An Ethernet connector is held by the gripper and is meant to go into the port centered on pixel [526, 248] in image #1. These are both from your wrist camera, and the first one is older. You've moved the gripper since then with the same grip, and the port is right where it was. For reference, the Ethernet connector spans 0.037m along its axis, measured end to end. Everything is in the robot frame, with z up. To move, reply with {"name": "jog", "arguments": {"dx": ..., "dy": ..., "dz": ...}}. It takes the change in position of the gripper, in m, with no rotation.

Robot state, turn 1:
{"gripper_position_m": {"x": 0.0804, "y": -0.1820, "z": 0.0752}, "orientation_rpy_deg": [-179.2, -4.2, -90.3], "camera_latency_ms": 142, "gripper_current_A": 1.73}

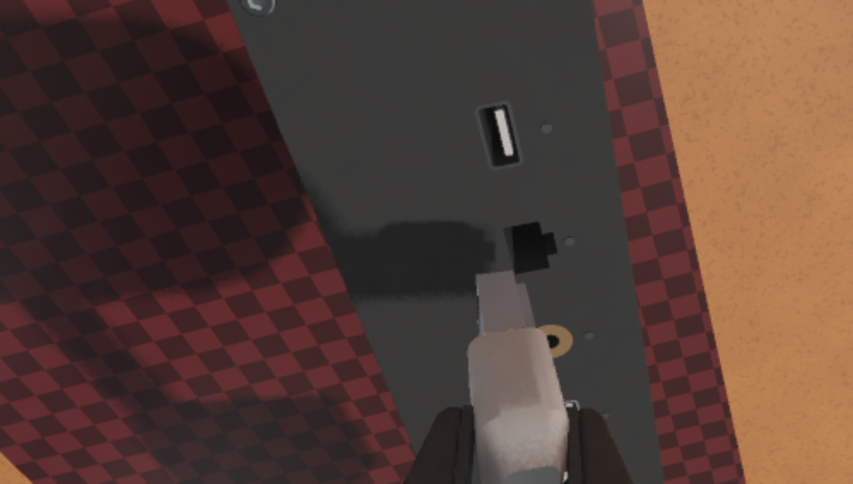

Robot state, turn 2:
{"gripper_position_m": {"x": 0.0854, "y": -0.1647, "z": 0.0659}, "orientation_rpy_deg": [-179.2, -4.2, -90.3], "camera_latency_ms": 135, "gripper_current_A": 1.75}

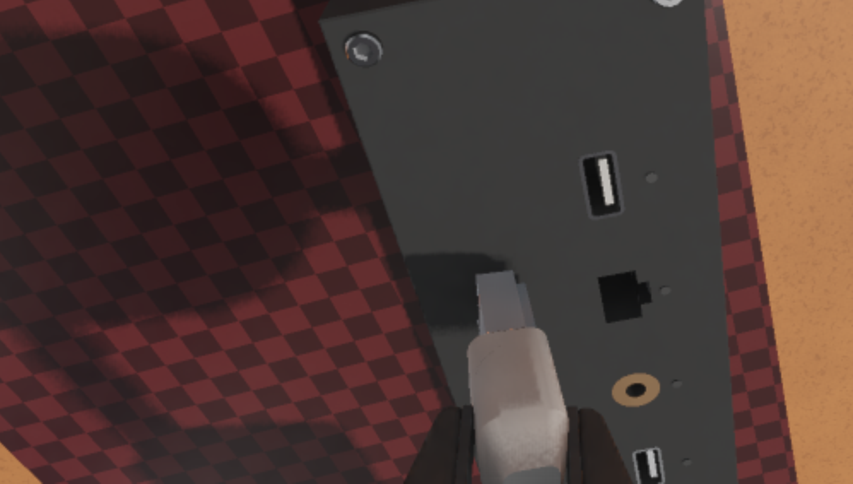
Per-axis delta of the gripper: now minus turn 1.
{"x": 0.0050, "y": 0.0173, "z": -0.0093}
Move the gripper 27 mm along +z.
{"name": "jog", "arguments": {"dx": 0.0000, "dy": 0.0000, "dz": 0.0270}}
